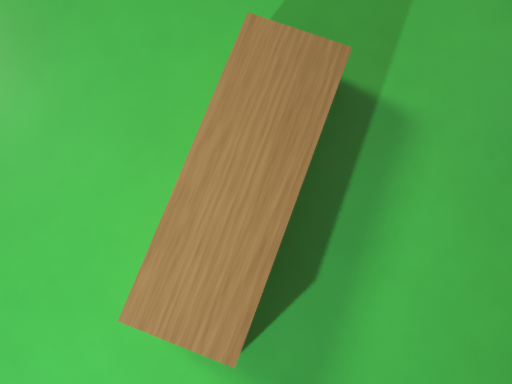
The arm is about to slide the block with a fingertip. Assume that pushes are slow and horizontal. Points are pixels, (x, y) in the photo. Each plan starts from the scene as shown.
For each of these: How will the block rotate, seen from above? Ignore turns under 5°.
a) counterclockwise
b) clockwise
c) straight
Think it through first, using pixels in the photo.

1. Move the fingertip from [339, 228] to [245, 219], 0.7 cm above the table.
Center of mass: [243, 184]
Looking along the push, its line passes 1.8 cm left of the center of mass.
Pushing on the left turns it clockwise.
Answer: b

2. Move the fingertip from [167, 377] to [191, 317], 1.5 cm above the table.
Center of mass: [243, 184]
The line of the push goes through the center of mass.
That leaves almost no lever to turn it.
Answer: c
